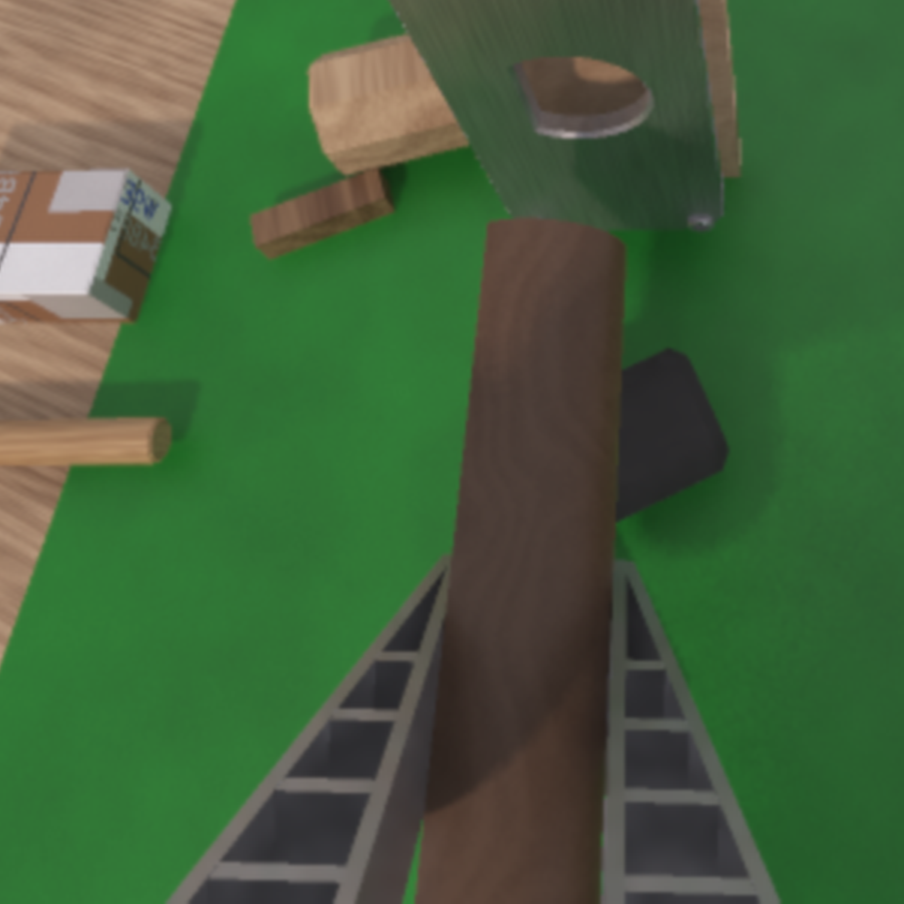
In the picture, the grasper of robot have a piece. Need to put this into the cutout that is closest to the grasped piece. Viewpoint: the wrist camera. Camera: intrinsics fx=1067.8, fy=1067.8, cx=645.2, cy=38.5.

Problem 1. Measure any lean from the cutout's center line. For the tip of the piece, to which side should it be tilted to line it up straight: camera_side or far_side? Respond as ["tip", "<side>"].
["tip", "far_side"]
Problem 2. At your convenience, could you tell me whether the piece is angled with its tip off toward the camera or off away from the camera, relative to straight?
Toward
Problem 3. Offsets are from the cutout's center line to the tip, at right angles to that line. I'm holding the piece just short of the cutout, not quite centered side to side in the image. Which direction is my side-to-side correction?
Rightward.
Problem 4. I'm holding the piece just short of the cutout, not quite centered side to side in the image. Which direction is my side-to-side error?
Leftward.
